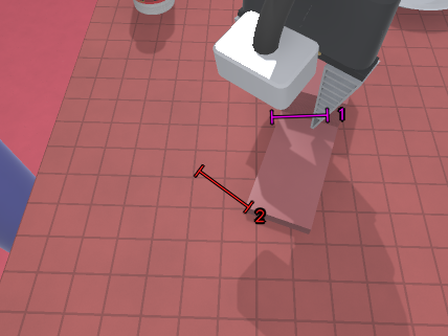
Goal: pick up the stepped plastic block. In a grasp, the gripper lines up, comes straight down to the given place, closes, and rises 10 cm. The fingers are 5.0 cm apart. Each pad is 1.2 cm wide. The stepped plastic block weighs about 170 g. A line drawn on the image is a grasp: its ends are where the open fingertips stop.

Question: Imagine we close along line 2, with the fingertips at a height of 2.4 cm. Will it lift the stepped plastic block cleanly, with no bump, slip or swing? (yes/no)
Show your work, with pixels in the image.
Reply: Open fingertips: (199, 170) and (248, 207)
Way in: clear.
Between the pads: nothing. They close 1.3 cm short of it.
Answer: no
